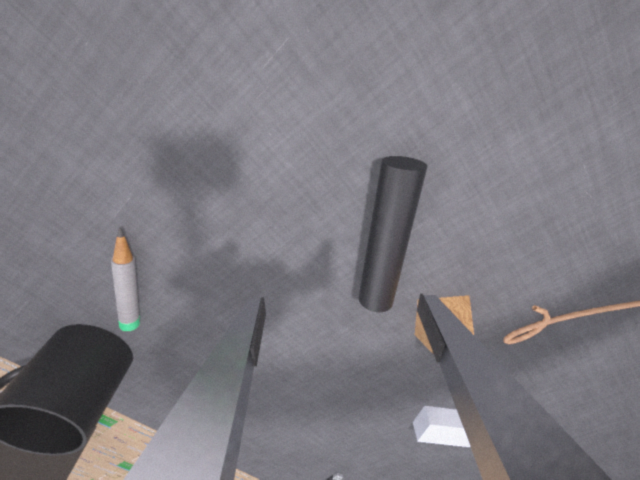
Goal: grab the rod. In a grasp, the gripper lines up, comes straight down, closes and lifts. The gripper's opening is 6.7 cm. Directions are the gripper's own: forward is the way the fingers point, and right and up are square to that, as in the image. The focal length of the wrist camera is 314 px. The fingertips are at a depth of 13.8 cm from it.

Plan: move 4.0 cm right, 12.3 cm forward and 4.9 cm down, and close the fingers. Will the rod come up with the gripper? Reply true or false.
true

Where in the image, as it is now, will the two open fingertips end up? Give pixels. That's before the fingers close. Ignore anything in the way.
(336, 245) and (415, 243)

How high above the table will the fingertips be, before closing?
1.0 cm
